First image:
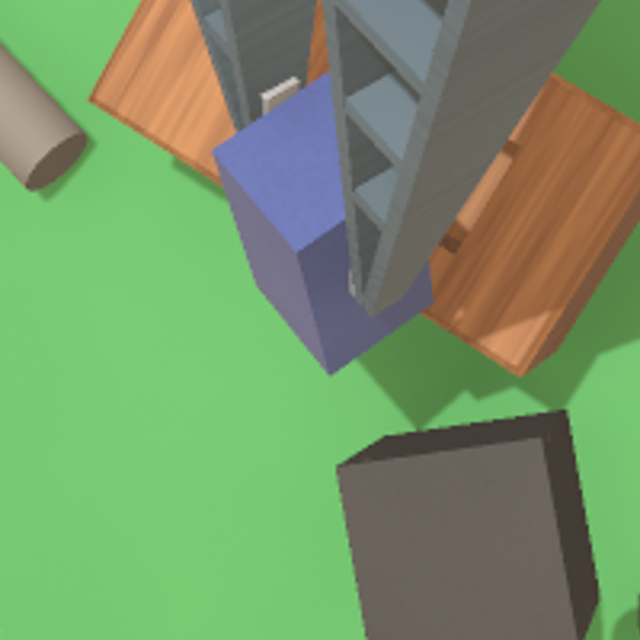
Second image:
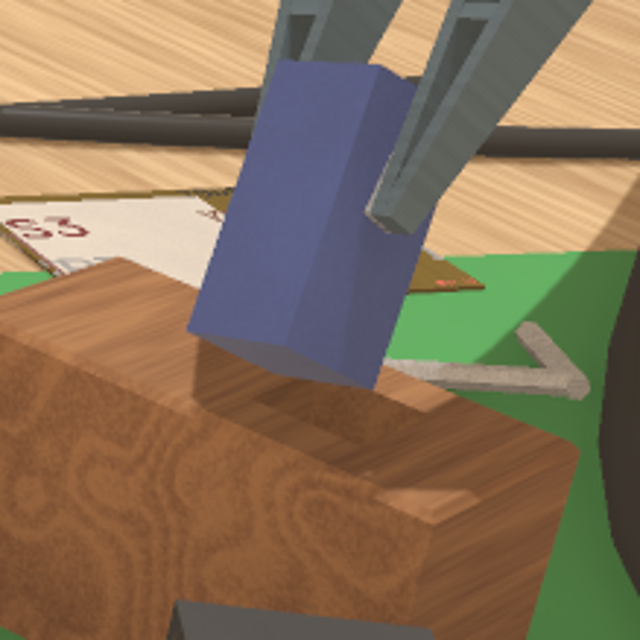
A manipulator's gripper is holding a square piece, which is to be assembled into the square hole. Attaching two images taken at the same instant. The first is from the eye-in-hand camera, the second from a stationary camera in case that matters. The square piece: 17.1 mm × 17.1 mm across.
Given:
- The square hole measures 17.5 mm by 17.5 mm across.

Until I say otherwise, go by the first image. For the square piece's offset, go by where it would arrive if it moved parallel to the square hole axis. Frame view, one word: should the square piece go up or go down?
up
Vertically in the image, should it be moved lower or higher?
Higher
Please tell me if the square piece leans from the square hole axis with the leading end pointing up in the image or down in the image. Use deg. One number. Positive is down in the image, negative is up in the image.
29
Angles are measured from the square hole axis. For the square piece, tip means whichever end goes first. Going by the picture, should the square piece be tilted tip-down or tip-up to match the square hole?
tip-up
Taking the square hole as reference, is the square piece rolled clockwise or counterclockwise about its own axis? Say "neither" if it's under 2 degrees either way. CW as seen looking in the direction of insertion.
clockwise
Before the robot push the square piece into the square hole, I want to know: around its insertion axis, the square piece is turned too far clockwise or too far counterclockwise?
Too far clockwise
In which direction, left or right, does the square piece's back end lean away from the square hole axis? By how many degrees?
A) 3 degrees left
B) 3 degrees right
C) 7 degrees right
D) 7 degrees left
C
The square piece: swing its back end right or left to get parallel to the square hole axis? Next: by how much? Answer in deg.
7 degrees left
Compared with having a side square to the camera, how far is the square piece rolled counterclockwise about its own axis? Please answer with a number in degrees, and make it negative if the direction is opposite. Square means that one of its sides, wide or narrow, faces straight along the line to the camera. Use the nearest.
25
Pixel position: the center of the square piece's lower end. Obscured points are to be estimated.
(343, 294)
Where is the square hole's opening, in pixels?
(434, 168)
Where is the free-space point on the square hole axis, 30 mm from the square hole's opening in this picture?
(385, 163)
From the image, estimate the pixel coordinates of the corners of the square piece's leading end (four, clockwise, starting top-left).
(256, 285), (357, 215), (433, 303), (329, 377)
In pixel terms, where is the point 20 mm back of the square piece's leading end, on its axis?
(328, 223)
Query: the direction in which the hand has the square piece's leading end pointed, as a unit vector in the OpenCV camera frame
[0.12, 0.44, 0.89]
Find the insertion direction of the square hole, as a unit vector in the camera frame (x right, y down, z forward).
[0.28, -0.05, 0.96]
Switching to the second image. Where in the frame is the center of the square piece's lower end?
(279, 360)
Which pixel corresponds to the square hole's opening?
(341, 407)
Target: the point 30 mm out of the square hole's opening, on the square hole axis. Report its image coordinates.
(394, 189)
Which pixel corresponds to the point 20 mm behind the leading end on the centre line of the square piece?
(331, 207)
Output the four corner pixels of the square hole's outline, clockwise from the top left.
(249, 398), (320, 369), (432, 415), (362, 447)
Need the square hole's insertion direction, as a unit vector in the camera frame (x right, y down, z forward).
[-0.12, 0.86, 0.49]
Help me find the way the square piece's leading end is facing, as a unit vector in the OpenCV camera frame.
[-0.32, 0.95, 0.02]
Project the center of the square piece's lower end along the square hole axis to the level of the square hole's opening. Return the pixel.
(260, 443)
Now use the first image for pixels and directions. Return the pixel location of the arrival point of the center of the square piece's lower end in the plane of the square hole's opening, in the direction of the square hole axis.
(364, 289)
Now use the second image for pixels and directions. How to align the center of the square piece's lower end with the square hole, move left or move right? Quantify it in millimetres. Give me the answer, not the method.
8.9 mm right
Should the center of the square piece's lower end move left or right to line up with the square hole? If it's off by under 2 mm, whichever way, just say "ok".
right
